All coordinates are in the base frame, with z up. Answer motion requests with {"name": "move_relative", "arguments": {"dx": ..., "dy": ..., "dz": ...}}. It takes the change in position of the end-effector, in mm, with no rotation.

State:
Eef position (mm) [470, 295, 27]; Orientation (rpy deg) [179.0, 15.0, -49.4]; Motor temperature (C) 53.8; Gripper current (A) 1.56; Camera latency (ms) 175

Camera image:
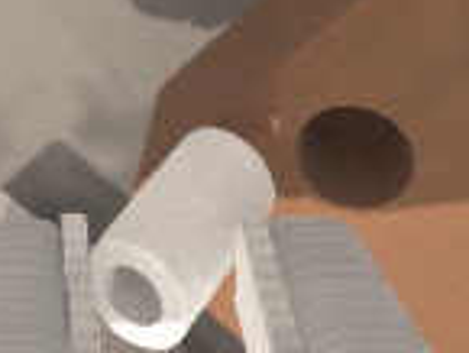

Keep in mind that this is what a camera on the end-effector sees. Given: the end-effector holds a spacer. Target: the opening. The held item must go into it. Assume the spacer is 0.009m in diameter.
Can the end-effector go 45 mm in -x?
{"name": "move_relative", "arguments": {"dx": -45, "dy": 0, "dz": 0}}
